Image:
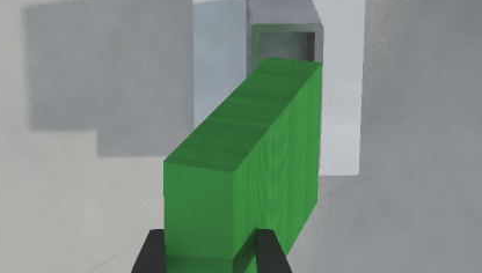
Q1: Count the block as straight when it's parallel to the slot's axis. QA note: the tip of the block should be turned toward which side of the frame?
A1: Left
